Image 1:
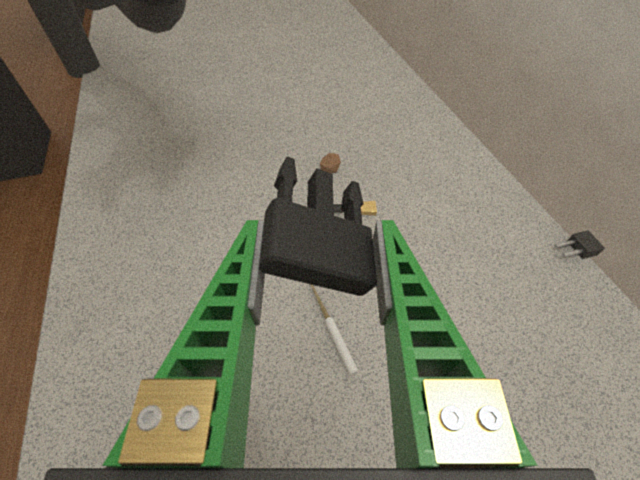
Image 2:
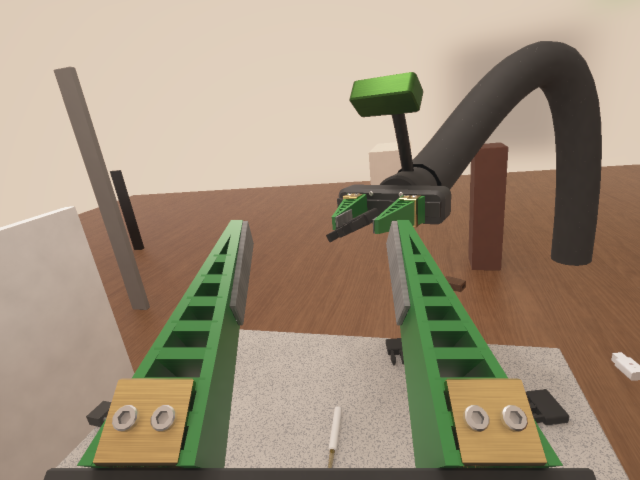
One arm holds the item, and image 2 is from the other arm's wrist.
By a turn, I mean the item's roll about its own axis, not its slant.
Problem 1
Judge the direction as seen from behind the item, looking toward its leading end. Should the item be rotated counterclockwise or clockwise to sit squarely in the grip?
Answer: Counterclockwise

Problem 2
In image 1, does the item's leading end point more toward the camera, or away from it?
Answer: Away
